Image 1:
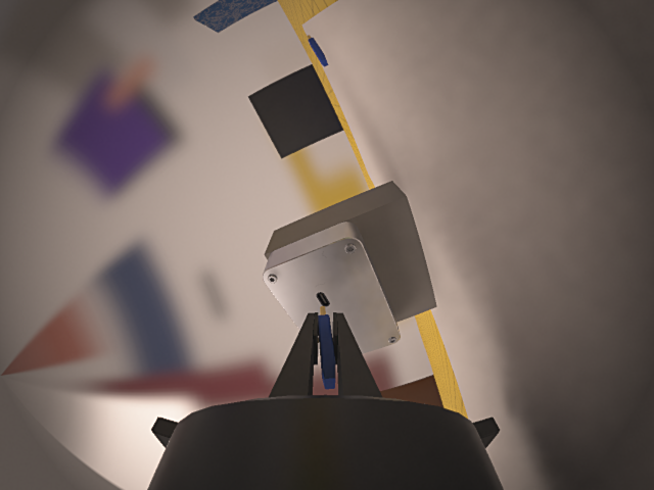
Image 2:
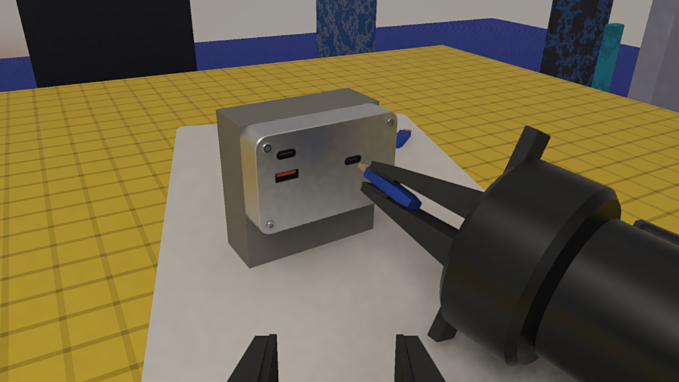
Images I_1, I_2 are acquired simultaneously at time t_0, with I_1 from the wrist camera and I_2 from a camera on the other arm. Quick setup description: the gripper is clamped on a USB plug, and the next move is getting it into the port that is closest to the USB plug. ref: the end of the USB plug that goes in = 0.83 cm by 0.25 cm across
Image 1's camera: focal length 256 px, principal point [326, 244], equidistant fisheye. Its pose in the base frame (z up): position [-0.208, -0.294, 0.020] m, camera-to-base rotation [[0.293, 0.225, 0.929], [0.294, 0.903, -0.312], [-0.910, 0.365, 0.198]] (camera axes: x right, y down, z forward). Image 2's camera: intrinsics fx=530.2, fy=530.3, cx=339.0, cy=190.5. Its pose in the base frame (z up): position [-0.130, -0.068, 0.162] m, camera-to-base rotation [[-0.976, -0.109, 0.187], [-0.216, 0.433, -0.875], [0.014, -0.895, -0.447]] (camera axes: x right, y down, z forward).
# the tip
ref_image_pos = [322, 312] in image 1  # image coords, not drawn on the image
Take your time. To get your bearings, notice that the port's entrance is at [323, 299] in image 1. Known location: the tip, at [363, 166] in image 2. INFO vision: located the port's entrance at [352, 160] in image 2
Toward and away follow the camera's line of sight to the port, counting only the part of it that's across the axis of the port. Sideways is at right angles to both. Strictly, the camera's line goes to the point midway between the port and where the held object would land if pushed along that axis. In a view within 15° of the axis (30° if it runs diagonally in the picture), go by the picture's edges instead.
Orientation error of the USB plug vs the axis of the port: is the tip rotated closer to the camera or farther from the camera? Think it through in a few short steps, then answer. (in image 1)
If it were straight, the USB plug would be seen about 44° from end-on
It's seen about 42° from end-on
Its back end leans 44 - 42 = 2° closer to the camera, so its tip points farther from the camera
=> farther

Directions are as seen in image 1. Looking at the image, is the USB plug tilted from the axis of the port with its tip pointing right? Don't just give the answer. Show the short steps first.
Tip at [322, 312]
30 mm back along its center line: [327, 363]
If it were straight, that would be at [321, 364]
The difference has a component of 5.9 px right
At about 2.6 px/mm, that's 5.9 / 2.6 = 2.3 mm
Its back end leans asin(2.3 / 30) = 4° that way, so its tip points left
=> no

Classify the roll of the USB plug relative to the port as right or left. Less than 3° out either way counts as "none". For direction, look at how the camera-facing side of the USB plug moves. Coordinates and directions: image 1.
right

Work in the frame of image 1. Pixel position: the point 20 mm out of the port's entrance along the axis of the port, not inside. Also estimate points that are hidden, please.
[322, 328]

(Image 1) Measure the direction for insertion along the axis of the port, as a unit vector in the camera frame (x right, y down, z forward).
[0.00, -0.48, 0.88]

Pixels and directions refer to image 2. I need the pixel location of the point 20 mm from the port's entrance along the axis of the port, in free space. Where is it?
[376, 174]

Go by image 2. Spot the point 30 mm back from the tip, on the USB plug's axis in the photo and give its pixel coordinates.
[401, 194]

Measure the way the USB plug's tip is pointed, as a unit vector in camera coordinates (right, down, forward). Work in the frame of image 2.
[-0.53, -0.46, 0.72]

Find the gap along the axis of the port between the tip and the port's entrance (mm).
9.3 mm

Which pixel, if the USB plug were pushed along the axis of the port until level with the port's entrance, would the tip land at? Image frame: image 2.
[353, 160]

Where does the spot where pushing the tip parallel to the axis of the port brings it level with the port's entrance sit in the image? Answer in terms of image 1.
[322, 299]
